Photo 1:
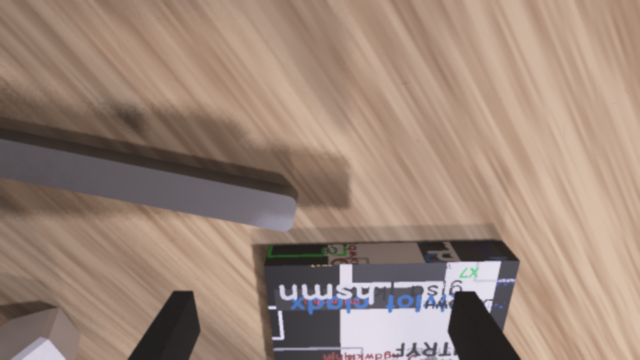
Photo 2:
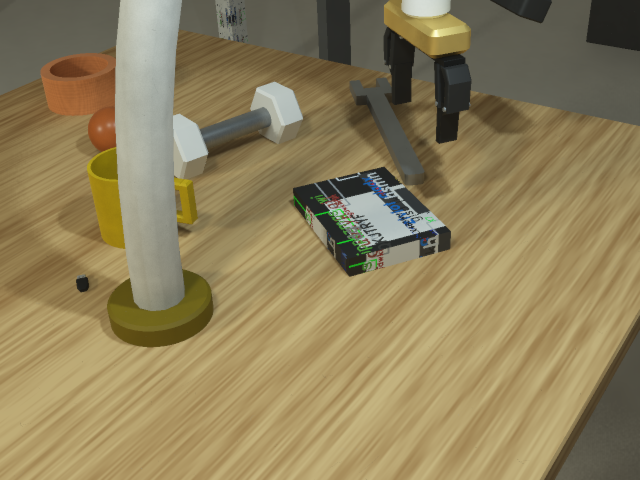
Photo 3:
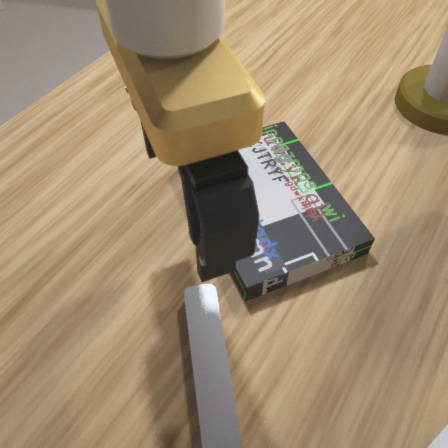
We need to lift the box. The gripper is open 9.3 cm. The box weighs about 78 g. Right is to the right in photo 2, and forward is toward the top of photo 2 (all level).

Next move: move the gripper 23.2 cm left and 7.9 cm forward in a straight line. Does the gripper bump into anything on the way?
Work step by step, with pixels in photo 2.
Path of the gripper's tip: [422, 120] to [204, 97]
Height above the table: 8.3 cm to 8.3 cm
Nothing is in the way.
Answer: No
